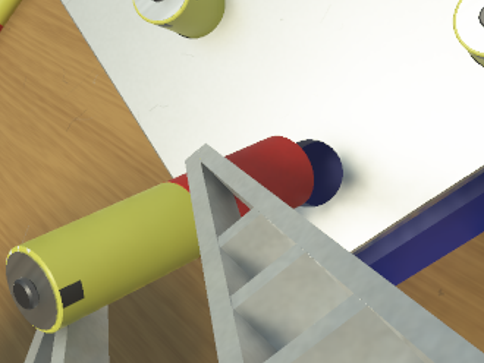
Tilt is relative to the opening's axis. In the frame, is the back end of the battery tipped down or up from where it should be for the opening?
down
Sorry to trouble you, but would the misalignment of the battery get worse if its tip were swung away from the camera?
No
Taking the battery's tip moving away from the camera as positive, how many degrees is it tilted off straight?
-22°
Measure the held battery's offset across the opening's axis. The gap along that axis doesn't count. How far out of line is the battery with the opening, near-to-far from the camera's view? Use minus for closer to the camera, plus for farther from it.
-3.2 mm
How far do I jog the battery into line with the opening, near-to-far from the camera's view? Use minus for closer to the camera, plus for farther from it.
+3.2 mm
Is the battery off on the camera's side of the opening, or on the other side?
the camera's side
